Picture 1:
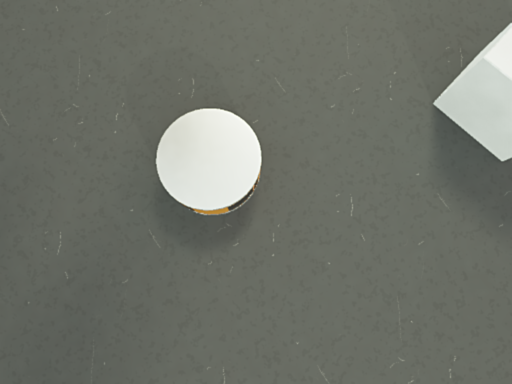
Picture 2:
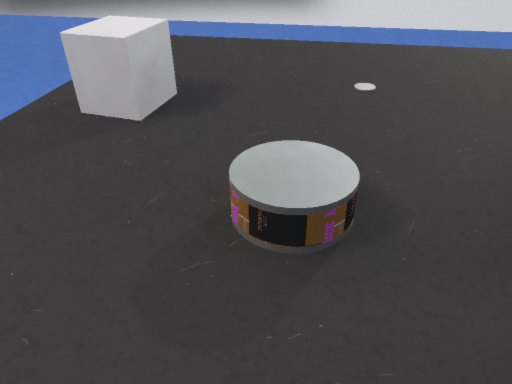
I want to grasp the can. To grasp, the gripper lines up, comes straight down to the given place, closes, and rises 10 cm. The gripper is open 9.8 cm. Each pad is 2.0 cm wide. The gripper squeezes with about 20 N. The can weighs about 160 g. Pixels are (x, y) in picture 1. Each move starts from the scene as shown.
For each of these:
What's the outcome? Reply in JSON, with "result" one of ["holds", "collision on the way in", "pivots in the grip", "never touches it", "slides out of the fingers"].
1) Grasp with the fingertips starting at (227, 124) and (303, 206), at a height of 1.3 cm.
{"result": "collision on the way in"}
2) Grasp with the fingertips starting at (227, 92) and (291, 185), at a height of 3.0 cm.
{"result": "slides out of the fingers"}
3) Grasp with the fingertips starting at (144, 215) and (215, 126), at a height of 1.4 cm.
{"result": "collision on the way in"}
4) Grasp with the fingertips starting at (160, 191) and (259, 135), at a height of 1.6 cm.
{"result": "holds"}
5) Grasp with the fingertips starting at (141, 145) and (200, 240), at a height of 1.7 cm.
{"result": "slides out of the fingers"}
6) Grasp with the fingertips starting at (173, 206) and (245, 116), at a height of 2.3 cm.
{"result": "holds"}
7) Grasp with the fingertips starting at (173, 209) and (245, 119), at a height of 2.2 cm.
{"result": "holds"}
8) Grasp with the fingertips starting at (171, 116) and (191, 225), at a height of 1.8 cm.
{"result": "holds"}
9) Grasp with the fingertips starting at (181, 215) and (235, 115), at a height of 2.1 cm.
{"result": "holds"}
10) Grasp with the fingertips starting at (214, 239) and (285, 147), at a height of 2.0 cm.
{"result": "slides out of the fingers"}
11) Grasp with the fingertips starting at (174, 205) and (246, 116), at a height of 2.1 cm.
{"result": "holds"}
